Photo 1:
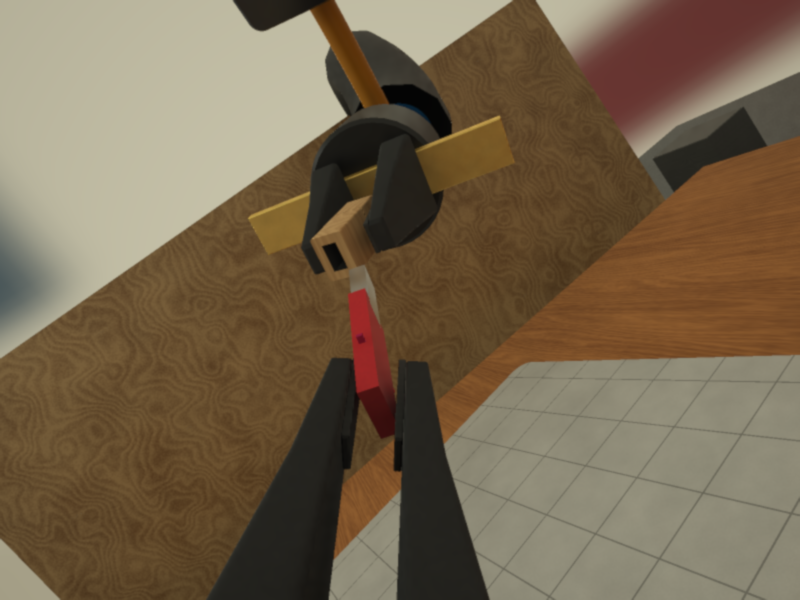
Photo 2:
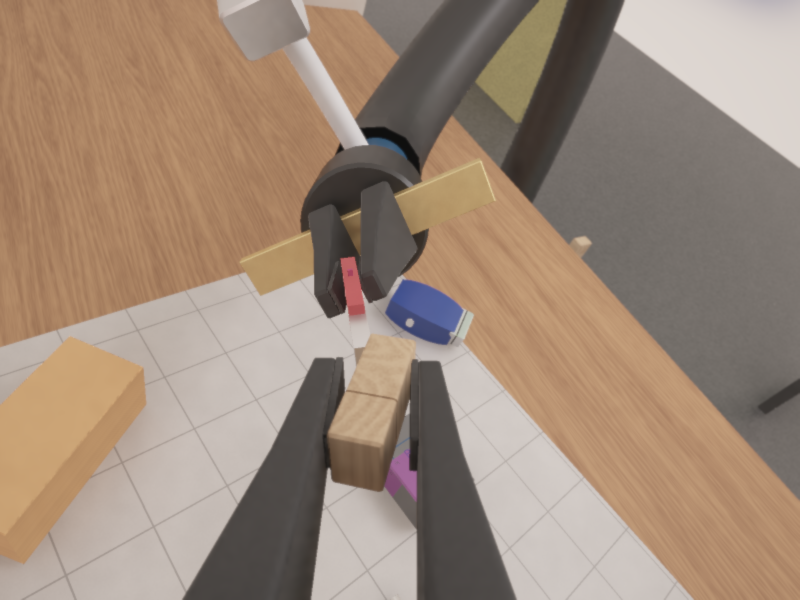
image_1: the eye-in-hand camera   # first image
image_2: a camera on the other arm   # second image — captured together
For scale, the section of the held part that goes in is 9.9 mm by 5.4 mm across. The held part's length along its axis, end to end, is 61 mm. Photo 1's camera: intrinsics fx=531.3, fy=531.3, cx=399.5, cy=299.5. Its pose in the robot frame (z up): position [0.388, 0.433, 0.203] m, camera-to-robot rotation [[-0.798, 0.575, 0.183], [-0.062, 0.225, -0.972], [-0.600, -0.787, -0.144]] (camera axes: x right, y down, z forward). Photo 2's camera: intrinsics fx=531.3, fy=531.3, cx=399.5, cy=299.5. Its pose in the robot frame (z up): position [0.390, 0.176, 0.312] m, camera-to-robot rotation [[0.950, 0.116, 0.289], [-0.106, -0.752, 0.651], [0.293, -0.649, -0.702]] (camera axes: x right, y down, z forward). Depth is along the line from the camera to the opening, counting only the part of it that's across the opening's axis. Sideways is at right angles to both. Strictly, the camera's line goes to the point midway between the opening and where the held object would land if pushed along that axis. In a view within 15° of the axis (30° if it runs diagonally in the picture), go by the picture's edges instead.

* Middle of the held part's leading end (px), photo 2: (364, 361)
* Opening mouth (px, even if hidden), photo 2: (392, 360)

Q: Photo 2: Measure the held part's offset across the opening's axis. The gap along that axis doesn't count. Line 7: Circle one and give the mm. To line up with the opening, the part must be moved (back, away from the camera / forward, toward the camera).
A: Forward, toward the camera, 10 mm

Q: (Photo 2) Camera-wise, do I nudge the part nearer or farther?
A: nearer
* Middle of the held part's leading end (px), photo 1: (361, 278)
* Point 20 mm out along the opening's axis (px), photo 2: (408, 316)
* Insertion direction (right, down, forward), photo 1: [0.28, -0.52, 0.81]

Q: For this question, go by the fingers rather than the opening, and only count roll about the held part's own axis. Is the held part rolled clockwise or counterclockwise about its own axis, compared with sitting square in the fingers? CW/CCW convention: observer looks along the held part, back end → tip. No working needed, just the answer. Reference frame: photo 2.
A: Counterclockwise
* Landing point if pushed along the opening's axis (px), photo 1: (367, 269)
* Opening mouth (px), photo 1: (334, 257)

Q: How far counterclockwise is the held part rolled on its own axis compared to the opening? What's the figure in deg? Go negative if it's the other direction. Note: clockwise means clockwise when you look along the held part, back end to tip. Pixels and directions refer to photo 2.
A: -6
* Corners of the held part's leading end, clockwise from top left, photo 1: (349, 269), (364, 264), (373, 287), (359, 292)

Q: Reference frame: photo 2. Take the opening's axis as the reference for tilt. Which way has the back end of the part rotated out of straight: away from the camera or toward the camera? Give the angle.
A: Away from the camera, 17°

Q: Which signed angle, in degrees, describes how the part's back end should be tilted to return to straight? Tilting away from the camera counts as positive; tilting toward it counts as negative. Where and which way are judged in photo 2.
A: -17°
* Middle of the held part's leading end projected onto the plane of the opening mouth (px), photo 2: (358, 375)

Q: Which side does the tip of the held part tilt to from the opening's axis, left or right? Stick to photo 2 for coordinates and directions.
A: Right

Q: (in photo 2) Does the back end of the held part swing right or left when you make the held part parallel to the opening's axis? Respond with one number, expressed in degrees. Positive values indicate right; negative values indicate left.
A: 18
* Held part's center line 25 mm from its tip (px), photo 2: (357, 320)
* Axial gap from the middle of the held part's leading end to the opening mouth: 6 mm
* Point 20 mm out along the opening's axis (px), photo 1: (310, 286)
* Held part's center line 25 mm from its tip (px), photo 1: (367, 323)
